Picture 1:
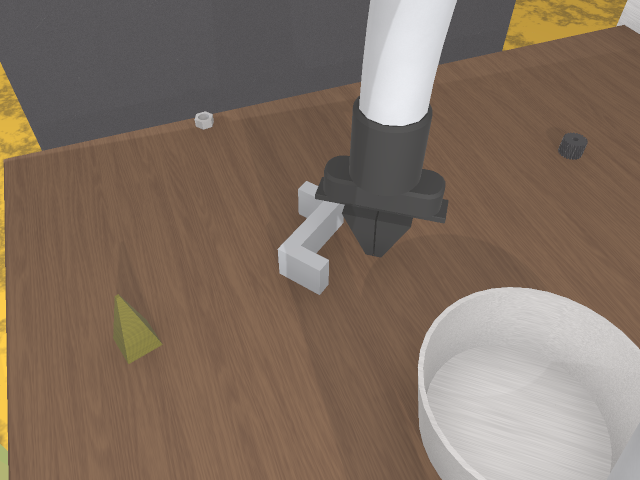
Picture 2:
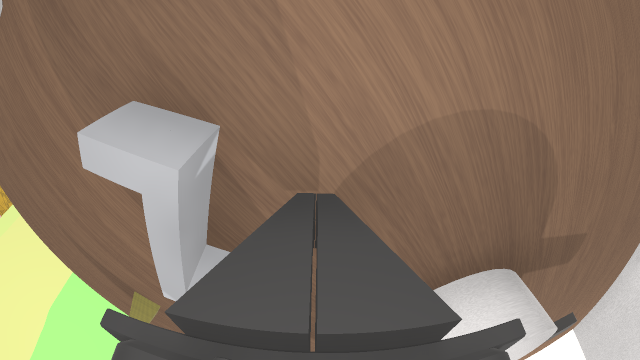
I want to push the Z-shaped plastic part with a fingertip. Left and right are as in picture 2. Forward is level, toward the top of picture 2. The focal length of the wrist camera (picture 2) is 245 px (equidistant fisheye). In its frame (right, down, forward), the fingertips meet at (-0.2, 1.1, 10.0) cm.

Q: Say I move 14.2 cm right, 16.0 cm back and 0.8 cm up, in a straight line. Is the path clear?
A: No
